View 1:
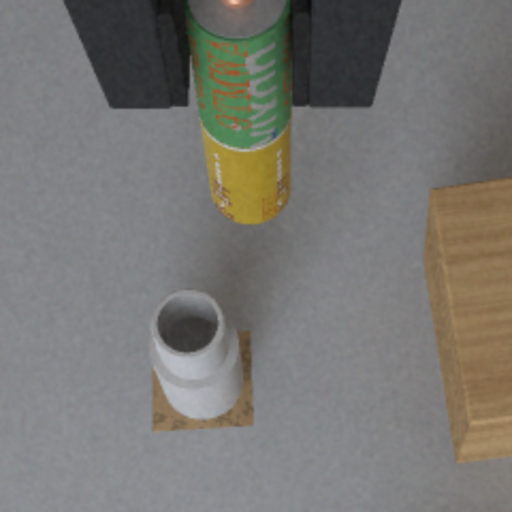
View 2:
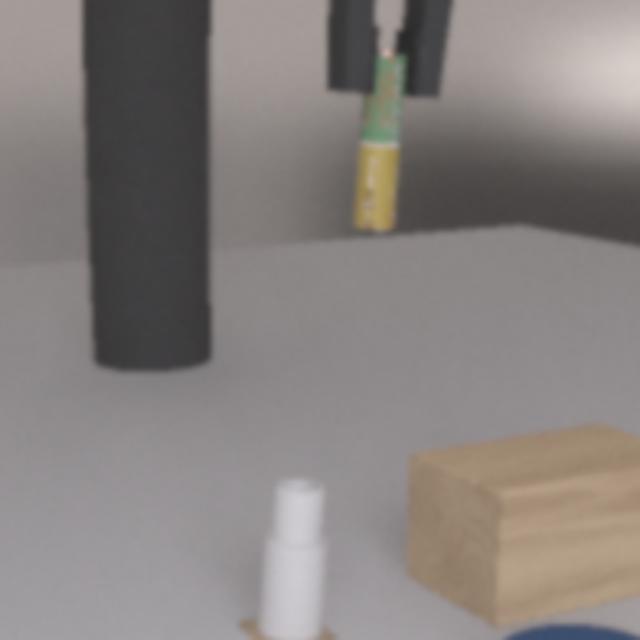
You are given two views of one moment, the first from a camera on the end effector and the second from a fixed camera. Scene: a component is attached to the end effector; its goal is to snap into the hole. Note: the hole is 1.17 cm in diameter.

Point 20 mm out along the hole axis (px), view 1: (178, 289)
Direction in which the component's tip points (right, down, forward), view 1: [0.01, 0.28, 0.96]
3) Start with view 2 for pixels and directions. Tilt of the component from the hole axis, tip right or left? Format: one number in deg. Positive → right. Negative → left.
0
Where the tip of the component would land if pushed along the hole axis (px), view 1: (261, 343)
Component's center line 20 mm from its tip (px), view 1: (245, 115)
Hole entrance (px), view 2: (299, 485)
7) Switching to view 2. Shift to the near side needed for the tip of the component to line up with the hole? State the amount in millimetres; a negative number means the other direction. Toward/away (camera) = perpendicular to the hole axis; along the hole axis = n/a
2
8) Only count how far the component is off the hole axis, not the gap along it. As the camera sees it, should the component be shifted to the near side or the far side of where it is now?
the near side
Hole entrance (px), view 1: (187, 323)
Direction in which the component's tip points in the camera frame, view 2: [-0.06, 0.96, 0.28]
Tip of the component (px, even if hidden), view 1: (251, 188)
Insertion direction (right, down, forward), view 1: [0.01, 0.27, 0.96]
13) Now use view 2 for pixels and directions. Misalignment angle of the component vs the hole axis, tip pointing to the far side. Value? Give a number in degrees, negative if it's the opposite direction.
-1
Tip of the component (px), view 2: (372, 227)
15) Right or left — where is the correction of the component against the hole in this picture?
Left
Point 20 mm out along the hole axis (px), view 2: (304, 415)
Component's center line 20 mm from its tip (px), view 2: (378, 150)
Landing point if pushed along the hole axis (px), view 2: (352, 487)
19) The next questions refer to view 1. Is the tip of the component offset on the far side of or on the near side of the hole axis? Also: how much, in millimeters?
Near side, 7 mm
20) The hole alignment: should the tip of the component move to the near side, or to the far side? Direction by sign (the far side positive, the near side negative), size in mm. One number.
7
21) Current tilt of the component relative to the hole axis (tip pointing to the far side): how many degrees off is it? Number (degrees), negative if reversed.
-1
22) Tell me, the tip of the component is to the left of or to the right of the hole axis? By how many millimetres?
Right, 13 mm
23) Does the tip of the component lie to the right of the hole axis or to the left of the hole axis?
Right
